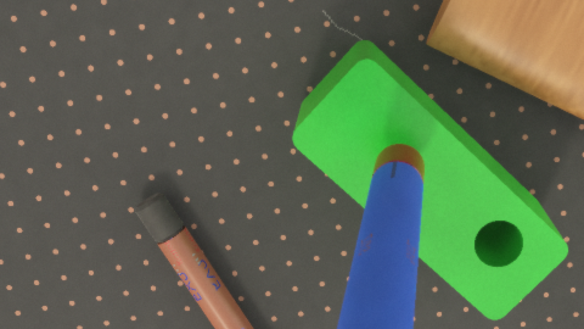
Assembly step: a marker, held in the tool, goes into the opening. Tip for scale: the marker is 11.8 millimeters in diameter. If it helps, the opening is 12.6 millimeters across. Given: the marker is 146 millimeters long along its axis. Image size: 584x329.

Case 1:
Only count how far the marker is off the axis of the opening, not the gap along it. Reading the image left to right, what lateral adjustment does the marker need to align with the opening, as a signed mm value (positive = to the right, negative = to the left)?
+17 mm
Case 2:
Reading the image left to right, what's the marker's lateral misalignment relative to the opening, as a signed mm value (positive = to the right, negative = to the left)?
-17 mm
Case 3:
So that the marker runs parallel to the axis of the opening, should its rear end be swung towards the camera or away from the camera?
towards
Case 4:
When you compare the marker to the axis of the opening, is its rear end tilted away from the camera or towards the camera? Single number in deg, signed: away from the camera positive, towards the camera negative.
2
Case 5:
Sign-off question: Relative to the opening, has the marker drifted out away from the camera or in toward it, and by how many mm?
In toward the camera, 30 mm
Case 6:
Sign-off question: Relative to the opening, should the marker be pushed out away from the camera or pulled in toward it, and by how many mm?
Out away from the camera, 30 mm
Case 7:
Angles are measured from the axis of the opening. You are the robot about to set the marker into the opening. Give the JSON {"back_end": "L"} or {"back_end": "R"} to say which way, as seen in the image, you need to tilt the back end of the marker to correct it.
{"back_end": "R"}
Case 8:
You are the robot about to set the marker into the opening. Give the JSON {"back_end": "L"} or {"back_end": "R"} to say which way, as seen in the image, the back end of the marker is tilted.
{"back_end": "L"}
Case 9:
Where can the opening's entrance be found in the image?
(498, 243)
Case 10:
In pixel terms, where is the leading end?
(399, 166)
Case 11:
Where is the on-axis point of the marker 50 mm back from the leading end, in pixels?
(387, 249)
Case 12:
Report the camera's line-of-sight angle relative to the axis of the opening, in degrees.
21°
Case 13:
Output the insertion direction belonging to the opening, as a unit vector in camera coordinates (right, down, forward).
[-0.04, -0.33, 0.94]
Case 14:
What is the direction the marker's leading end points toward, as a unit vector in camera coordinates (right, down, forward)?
[0.05, -0.39, 0.92]
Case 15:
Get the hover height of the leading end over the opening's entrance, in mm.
8 mm
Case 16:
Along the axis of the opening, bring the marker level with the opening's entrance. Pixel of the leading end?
(398, 158)
